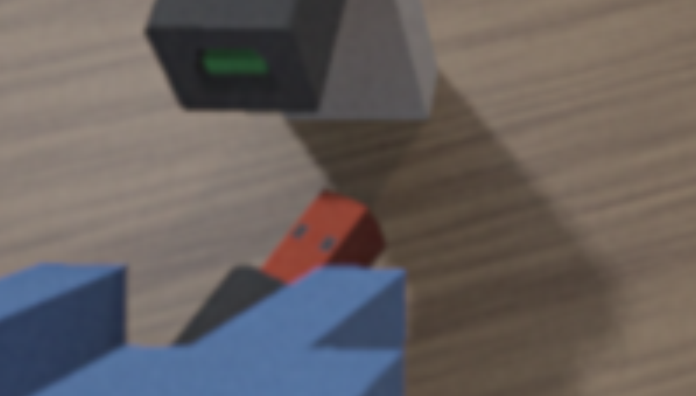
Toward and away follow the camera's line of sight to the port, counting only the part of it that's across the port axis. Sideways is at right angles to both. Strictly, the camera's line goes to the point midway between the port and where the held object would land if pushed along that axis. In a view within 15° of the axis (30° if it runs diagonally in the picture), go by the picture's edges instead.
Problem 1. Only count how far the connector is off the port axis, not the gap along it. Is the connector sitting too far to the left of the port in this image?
No
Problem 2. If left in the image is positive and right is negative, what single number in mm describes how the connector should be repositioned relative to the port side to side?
+16 mm
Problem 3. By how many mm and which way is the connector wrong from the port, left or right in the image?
16 mm right
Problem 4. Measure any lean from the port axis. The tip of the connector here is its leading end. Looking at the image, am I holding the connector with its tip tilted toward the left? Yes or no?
No
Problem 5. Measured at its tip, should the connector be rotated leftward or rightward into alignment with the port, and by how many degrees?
Leftward, 23.1°
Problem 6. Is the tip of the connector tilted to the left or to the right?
The tip is tilted to the right.
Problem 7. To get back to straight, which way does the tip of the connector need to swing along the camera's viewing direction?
Away from the camera
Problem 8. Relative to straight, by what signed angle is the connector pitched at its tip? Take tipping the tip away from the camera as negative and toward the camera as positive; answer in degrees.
+9.9°
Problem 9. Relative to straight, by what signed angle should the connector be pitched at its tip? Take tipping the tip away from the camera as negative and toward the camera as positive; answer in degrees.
-9.9°
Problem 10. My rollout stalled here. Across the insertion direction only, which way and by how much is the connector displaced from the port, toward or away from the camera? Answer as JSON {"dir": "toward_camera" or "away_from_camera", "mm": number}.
{"dir": "away_from_camera", "mm": 7}
